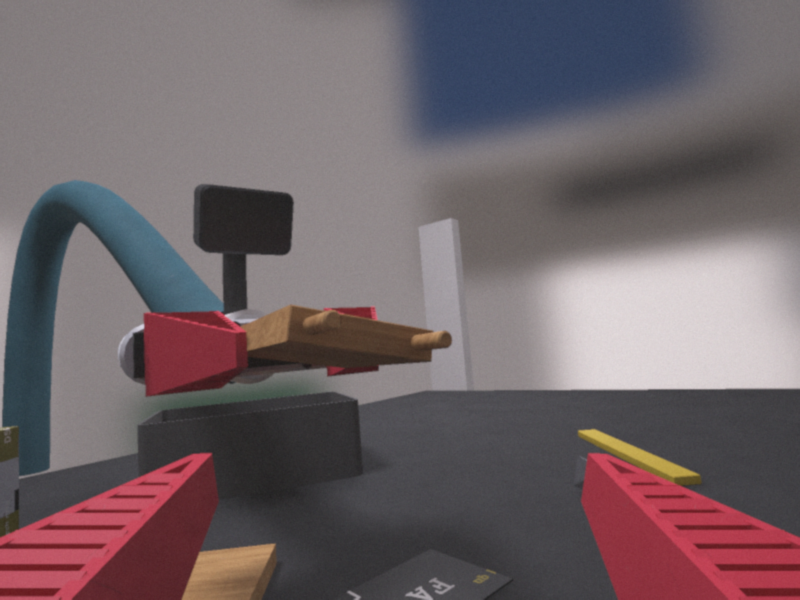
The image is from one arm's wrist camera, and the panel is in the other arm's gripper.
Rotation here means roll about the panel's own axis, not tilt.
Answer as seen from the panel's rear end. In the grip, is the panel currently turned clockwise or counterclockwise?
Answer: Counterclockwise

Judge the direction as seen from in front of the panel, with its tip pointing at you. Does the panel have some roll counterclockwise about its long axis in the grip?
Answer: No

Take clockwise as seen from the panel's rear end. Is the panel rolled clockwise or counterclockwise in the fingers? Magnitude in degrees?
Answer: 11.5° counterclockwise

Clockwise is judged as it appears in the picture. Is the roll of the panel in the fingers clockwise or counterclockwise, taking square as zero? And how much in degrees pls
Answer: 11.5° clockwise
